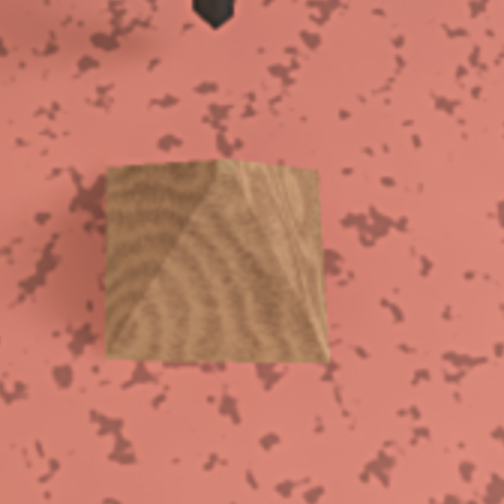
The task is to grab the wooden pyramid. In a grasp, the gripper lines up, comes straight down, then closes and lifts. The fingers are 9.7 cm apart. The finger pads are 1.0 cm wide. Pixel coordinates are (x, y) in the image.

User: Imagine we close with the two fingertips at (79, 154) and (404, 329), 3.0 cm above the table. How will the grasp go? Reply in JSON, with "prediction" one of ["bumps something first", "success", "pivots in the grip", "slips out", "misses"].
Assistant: {"prediction": "slips out"}
